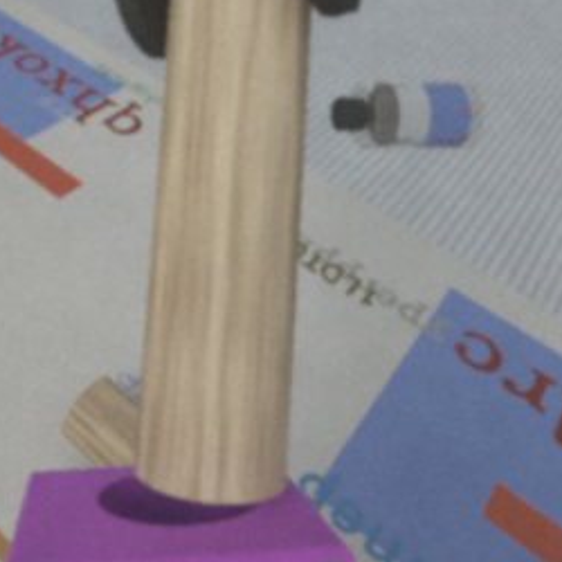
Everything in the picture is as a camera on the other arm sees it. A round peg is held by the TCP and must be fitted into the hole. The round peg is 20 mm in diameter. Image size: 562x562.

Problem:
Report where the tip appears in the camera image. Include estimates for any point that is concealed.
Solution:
[209, 471]
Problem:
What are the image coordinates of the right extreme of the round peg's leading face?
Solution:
[285, 478]
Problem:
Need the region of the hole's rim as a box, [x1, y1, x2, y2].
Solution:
[97, 469, 263, 525]
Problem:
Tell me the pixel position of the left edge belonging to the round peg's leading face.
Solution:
[133, 464]
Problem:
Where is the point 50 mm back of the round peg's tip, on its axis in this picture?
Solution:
[234, 92]
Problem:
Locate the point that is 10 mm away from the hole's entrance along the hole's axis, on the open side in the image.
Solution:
[178, 410]
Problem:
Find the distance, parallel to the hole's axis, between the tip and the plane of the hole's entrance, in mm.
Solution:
1.9 mm
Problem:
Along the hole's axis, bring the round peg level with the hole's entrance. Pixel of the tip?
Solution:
[209, 487]
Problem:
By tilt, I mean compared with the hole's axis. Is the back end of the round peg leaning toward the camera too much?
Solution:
Yes
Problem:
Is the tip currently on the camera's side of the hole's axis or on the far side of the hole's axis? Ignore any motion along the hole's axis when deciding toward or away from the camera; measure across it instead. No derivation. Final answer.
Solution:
Far side
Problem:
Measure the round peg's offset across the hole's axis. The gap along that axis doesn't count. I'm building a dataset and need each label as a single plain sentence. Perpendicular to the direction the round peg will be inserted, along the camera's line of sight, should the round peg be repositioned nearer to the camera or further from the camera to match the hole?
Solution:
It should be repositioned nearer to the camera.
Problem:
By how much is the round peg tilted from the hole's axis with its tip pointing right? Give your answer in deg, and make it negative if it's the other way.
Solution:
-6
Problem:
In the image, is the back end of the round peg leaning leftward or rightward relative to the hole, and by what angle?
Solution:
Rightward, 6°
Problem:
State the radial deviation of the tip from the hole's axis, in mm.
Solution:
4.7 mm
